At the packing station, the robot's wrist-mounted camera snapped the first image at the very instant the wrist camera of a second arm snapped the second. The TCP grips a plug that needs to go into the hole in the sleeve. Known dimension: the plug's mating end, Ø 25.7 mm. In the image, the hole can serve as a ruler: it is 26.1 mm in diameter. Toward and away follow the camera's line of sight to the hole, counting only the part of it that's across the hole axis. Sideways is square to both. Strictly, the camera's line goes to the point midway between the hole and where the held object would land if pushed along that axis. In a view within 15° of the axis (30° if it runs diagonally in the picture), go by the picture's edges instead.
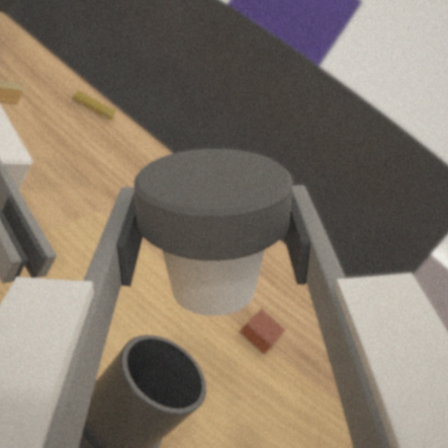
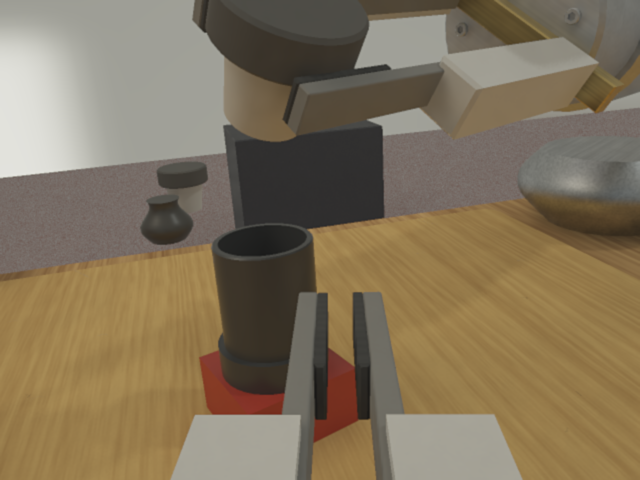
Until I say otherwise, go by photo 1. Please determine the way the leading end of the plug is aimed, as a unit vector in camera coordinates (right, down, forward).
[0.02, 0.94, 0.33]
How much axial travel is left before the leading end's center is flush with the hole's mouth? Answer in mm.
36 mm
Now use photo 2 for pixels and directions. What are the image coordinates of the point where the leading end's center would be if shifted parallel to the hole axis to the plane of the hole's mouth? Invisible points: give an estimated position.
[275, 244]
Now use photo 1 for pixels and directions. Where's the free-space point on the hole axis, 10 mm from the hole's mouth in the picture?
[182, 354]
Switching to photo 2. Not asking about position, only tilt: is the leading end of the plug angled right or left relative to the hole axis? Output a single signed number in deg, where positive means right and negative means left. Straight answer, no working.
-16
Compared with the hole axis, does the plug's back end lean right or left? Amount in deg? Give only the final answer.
16° right
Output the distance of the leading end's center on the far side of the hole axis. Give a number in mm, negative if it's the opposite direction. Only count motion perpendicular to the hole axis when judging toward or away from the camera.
-5
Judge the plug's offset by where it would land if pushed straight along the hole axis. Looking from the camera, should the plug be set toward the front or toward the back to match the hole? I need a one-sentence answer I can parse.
It should be set toward the back.
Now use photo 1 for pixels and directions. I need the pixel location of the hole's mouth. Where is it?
[165, 372]
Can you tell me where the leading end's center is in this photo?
[213, 289]
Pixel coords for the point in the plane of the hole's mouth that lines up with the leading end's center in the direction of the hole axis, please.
[147, 365]
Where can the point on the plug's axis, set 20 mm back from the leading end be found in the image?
[213, 222]
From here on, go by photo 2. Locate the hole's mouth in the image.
[262, 239]
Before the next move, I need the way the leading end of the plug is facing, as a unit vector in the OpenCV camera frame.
[-0.28, 0.65, 0.70]
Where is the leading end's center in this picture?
[263, 115]
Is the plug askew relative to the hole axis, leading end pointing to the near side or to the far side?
Far side
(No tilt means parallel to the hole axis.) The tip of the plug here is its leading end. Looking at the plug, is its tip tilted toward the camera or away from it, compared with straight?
away
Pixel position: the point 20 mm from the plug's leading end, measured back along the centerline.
[281, 46]
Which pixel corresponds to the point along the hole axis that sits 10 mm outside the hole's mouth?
[259, 206]
